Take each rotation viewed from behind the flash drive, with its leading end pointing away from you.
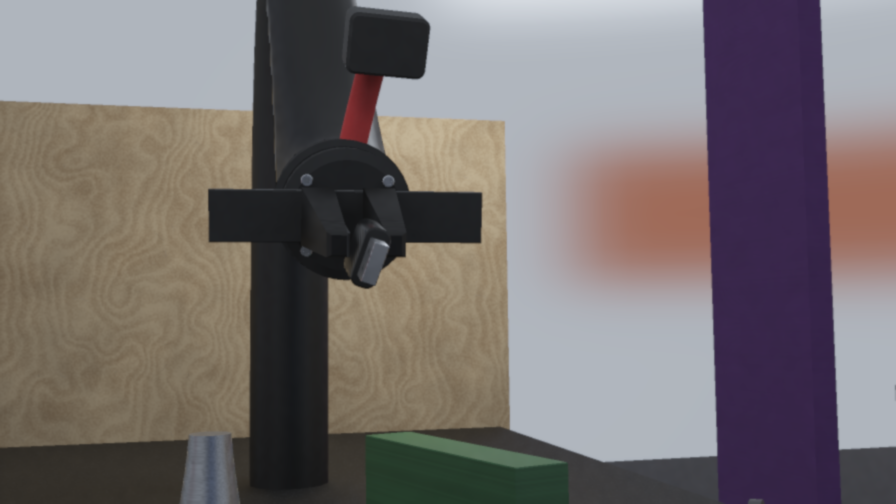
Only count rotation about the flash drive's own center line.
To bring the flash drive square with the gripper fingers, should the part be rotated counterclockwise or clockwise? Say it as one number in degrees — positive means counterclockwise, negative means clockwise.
-19

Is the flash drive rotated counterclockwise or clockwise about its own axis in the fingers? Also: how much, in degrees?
counterclockwise, 19°
